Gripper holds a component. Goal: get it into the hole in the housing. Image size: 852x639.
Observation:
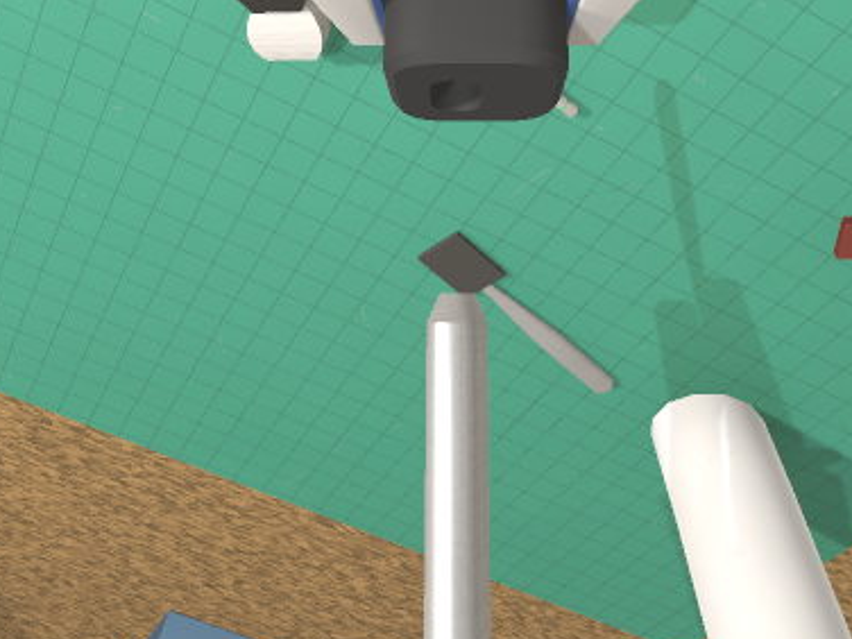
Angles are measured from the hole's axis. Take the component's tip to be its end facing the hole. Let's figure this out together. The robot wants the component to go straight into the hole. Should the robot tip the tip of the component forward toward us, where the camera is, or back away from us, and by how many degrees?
Back away from us, 4.4 degrees.
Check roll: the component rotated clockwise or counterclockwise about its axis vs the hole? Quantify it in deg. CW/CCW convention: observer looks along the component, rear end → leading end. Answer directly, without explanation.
Counterclockwise, 13.7 deg
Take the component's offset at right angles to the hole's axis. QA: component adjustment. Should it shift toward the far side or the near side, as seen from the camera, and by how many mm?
Near side, 4.8 mm
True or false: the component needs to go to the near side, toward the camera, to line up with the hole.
True
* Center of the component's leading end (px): (457, 293)
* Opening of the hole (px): (455, 96)
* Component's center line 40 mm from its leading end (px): (458, 605)
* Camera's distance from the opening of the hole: 13.2 cm
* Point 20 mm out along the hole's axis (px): (454, 227)
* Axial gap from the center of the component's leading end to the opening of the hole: 28.8 mm
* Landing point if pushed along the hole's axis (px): (459, 106)
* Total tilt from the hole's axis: 4.4 deg
